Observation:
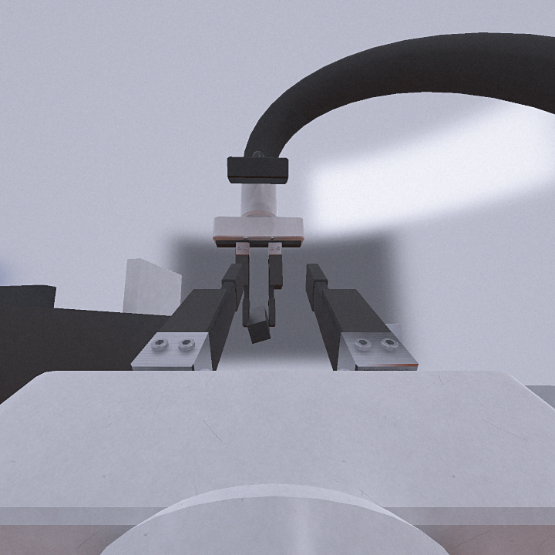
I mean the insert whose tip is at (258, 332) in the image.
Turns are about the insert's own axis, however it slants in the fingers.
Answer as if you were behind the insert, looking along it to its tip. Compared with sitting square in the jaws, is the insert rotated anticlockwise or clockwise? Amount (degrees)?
16 degrees clockwise
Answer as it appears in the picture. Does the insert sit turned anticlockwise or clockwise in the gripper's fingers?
Anticlockwise
